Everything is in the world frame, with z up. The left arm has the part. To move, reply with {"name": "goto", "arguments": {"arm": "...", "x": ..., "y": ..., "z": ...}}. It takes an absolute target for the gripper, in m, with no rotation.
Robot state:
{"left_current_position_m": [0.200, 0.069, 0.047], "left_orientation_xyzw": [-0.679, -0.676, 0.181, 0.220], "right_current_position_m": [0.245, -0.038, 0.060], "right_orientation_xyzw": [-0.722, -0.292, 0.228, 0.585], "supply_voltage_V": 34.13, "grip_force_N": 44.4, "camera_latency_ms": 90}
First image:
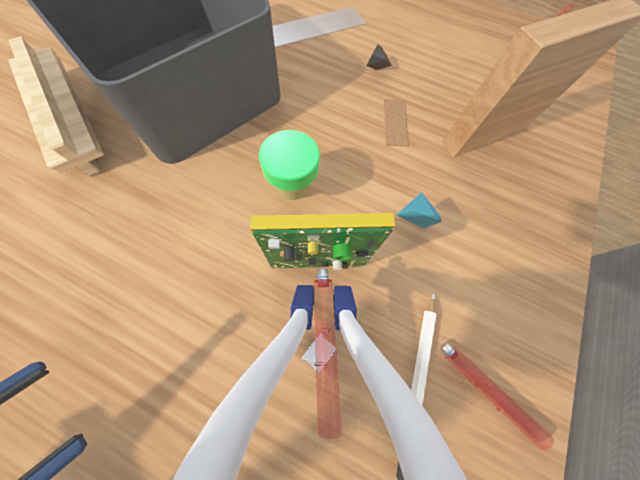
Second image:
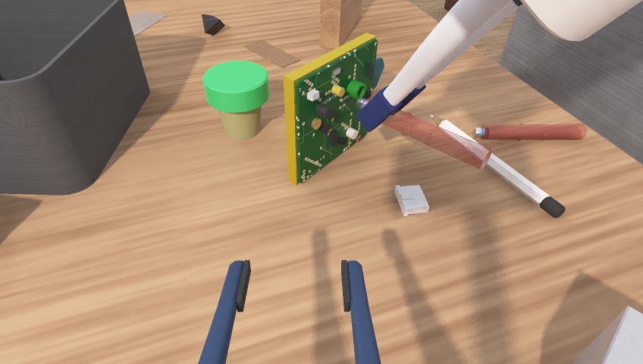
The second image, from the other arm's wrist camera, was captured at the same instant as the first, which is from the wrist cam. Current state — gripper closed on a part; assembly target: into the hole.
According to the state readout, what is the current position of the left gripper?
[0.200, 0.069, 0.047]

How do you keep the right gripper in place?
{"name": "goto", "arguments": {"arm": "right", "x": 0.245, "y": -0.038, "z": 0.060}}
